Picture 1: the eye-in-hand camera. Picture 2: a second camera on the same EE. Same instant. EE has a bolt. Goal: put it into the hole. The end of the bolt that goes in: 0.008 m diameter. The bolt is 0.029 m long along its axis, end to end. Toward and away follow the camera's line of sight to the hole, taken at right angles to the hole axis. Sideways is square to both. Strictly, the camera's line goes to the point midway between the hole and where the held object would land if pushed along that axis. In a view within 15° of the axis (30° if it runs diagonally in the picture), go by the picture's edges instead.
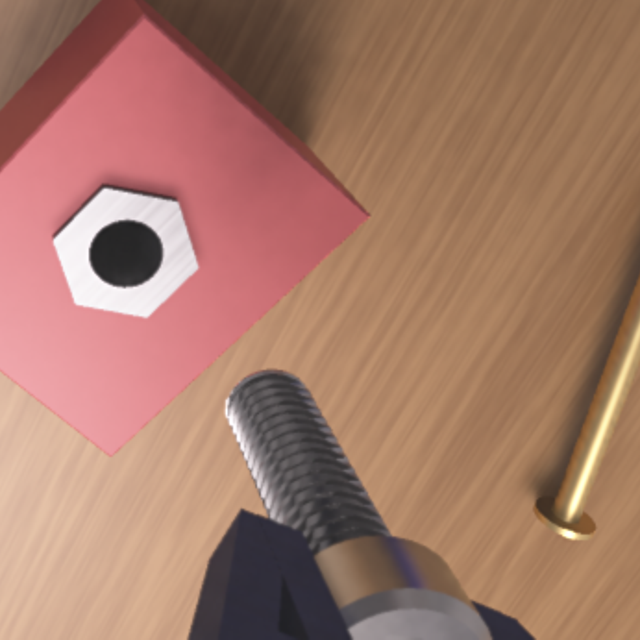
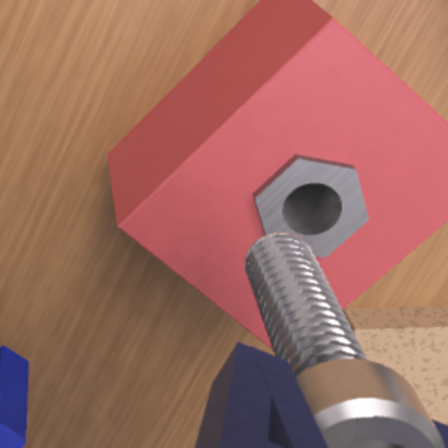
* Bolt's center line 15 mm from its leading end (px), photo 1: (324, 519)
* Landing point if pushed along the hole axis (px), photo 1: (220, 297)
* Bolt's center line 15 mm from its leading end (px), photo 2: (316, 350)
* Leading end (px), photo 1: (267, 404)
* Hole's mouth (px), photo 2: (312, 209)
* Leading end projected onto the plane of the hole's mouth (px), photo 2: (237, 174)
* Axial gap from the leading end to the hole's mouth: 20.7 mm
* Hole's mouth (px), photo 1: (126, 254)
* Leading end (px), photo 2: (278, 261)
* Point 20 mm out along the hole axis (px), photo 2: (366, 298)
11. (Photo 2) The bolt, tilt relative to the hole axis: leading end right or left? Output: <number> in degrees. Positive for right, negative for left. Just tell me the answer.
1.4
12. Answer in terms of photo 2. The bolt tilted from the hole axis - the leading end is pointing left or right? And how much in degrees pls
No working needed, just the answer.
1.4° right
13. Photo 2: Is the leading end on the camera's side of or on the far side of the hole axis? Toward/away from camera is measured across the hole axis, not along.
Camera's side
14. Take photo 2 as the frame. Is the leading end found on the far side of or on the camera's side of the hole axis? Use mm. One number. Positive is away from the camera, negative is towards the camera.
-10.0
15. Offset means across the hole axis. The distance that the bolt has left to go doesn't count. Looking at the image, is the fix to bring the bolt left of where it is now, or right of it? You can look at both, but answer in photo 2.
The fix is to bring it right.
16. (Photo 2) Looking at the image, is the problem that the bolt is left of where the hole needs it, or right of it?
It's left of it.
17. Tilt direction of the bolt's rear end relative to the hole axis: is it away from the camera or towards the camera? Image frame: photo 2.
Towards
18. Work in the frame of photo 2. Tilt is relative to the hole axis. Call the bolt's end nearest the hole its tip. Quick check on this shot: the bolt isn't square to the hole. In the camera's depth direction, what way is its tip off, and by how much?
Away from the camera, 1.9°
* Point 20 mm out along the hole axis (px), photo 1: (150, 347)
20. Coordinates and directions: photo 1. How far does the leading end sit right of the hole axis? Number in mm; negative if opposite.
8.3
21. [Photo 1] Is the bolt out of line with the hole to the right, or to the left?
right
